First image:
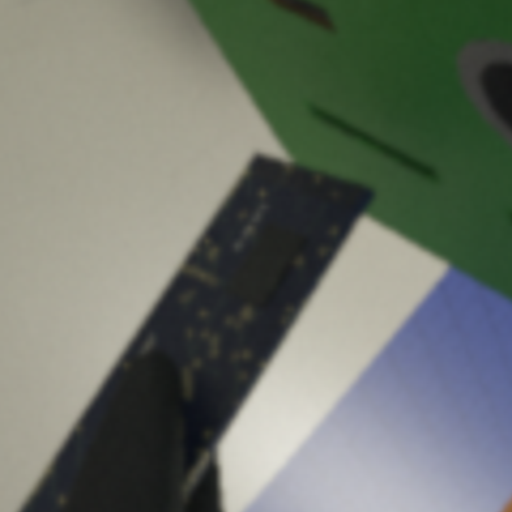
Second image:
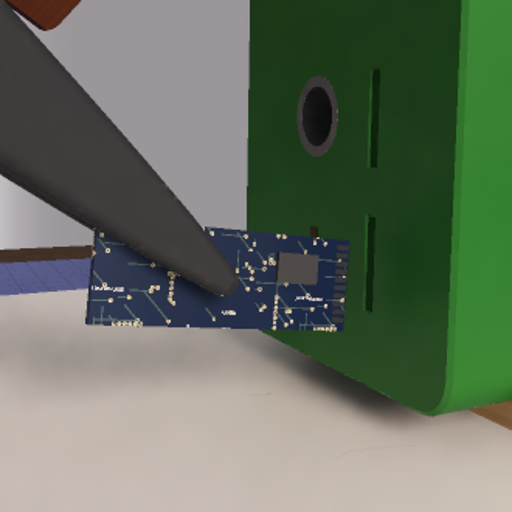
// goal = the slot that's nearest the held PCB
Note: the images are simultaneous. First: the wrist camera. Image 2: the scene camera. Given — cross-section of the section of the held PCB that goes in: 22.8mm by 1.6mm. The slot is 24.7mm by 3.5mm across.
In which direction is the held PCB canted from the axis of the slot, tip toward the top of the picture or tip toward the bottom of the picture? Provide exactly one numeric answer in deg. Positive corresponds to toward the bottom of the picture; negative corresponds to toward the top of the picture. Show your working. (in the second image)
Tip at (345, 285)
50 mm back along its center line: (162, 274)
If it were straight, that would be at (155, 304)
The difference has a component of 29.1 px toward the top of the picture
At about 4.53 px/mm, that's 29.1 / 4.53 = 6.4 mm
Its rear end leans asin(6.4 / 50) = 7° that way, so its tip points toward the bottom of the picture
=> 7
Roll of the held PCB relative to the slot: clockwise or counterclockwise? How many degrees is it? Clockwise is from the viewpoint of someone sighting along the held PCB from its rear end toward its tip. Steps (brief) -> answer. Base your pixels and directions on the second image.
Across its tip, its midline runs from (342, 330) to (348, 240)
Matched to the slot, that would run from (338, 330) to (352, 241)
So it's rolled about 7° counterclockwise
=> counterclockwise, 7°
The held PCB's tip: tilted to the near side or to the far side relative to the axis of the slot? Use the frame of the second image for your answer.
far side
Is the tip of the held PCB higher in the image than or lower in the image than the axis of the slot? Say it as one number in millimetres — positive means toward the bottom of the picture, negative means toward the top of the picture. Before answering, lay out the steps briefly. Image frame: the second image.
Tip at (345, 285), slot at (369, 264)
Gap along the axis ≈ 7.6 mm
Pushed straight in, it lands at (370, 283)
Its miss has a component of 19.0 px toward the bottom of the picture
Scale that way ≈ 3.9 px/mm
Offset = 19.0 / 3.9 = 4.9 mm
=> 4.9
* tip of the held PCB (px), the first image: (313, 171)
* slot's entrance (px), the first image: (369, 141)
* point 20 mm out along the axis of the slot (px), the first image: (276, 248)
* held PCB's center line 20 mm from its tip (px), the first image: (237, 288)
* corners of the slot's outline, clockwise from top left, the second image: (366, 215), (374, 217), (371, 312), (363, 309)
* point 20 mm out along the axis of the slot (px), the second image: (301, 270)
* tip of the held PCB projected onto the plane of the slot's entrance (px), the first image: (347, 132)
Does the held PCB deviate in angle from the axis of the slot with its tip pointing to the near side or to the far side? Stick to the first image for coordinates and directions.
far side
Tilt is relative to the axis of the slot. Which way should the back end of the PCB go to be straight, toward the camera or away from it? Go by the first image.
Away from the camera, by 3°.
